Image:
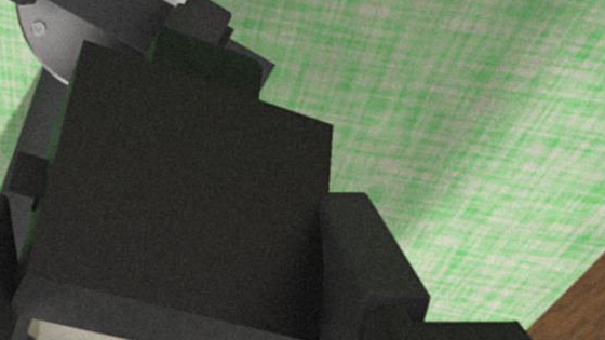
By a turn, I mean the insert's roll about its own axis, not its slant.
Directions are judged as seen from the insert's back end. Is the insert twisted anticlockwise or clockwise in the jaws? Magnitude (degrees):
19° clockwise
